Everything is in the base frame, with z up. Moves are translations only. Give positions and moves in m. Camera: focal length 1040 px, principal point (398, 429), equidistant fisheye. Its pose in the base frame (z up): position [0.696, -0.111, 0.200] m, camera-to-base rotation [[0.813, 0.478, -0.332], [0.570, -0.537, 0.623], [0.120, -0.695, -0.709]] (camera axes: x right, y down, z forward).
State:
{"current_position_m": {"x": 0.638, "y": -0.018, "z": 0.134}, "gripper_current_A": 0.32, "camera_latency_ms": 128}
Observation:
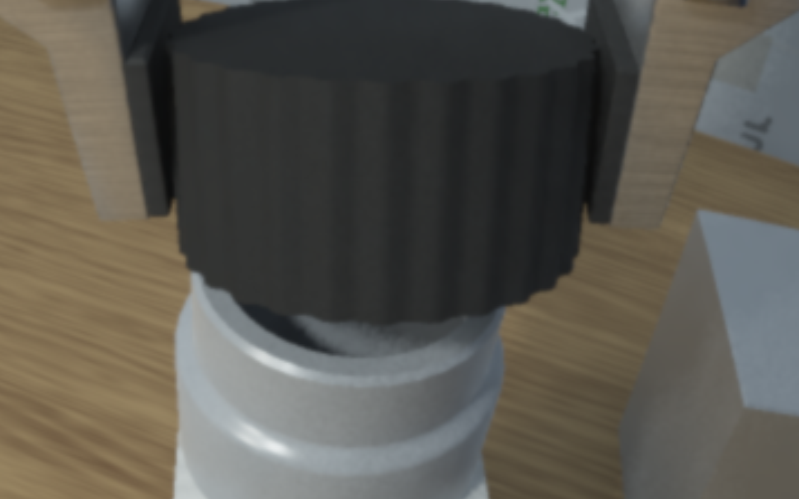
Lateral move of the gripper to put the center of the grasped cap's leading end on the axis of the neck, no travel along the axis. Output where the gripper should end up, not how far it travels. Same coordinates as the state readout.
{"x": 0.633, "y": -0.016, "z": 0.135}
